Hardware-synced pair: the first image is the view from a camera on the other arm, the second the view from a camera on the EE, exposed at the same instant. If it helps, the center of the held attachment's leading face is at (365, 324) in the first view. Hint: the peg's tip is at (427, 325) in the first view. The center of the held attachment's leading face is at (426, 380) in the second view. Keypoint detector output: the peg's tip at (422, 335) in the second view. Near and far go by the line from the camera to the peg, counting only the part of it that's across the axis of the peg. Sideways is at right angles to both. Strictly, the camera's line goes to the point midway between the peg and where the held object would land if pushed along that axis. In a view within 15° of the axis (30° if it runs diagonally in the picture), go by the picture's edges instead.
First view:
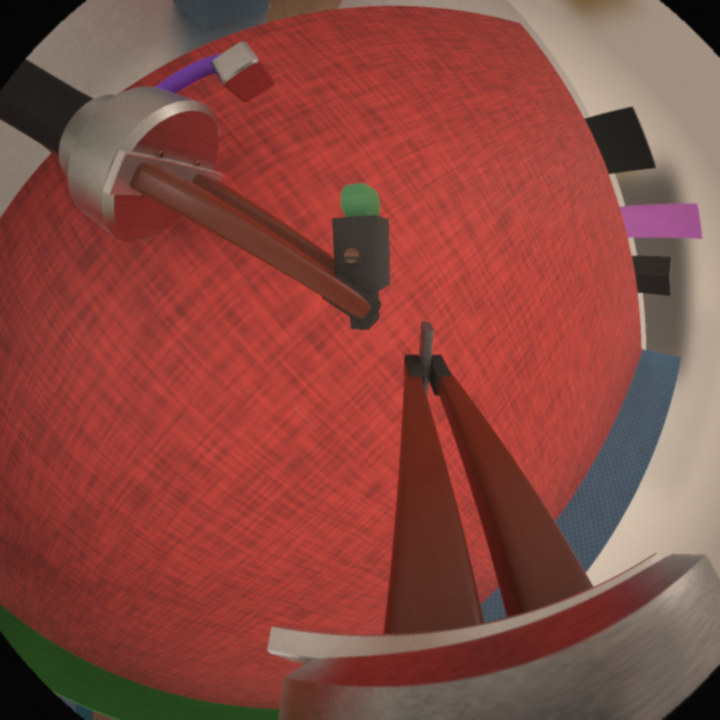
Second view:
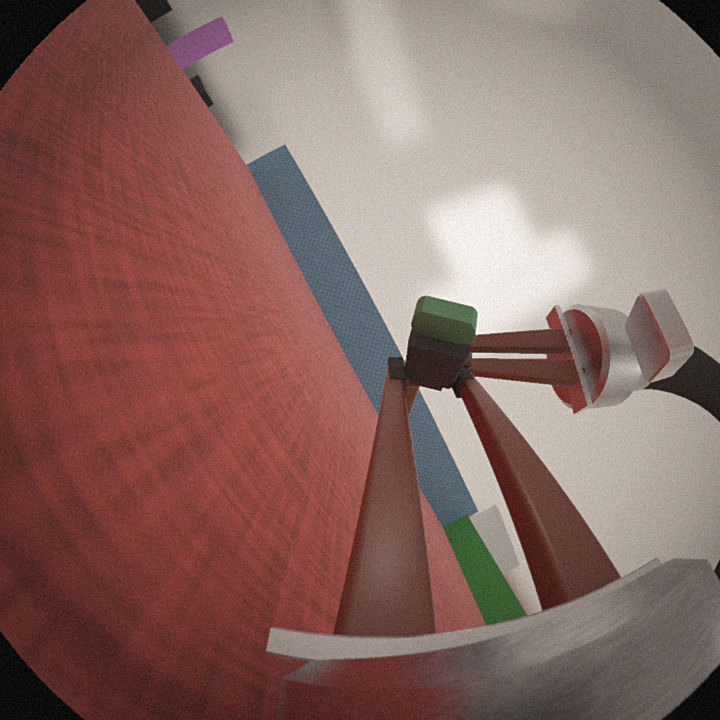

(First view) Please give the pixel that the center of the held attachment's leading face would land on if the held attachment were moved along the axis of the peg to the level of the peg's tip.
(365, 325)
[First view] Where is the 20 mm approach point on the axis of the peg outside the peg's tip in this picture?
(429, 285)
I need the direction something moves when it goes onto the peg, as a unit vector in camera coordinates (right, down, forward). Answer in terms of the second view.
[0.00, 0.48, 0.88]
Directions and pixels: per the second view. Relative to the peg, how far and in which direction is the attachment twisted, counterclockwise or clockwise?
It's twisted 16° clockwise.
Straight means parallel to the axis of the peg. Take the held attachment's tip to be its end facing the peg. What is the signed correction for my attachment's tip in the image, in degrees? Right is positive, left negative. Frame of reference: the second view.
-2°
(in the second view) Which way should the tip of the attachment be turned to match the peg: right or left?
Left
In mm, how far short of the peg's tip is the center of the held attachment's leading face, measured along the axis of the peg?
0.6 mm
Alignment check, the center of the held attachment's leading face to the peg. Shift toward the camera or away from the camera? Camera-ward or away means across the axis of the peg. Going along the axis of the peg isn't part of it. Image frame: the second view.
away
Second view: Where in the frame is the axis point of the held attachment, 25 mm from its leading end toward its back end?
(433, 359)
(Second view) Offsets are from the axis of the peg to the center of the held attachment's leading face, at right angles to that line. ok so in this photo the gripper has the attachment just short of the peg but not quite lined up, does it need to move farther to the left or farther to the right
farther to the left
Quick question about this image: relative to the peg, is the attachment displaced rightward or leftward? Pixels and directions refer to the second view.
It's displaced rightward.
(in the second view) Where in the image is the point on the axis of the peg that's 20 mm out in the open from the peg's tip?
(428, 315)
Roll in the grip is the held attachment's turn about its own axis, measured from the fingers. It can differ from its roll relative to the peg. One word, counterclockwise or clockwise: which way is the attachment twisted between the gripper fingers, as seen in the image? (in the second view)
clockwise
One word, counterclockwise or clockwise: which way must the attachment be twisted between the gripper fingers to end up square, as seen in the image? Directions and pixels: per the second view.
counterclockwise
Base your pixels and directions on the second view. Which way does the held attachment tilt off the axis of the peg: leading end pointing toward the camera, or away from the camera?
away
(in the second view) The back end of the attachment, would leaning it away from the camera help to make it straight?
Yes
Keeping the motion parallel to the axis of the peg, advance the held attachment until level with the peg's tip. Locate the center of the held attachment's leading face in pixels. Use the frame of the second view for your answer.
(426, 380)
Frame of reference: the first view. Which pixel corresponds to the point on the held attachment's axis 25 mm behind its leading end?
(363, 271)
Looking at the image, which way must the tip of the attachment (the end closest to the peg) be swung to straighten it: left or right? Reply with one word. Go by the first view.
left
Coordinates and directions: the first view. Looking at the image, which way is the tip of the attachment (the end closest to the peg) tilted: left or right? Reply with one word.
right
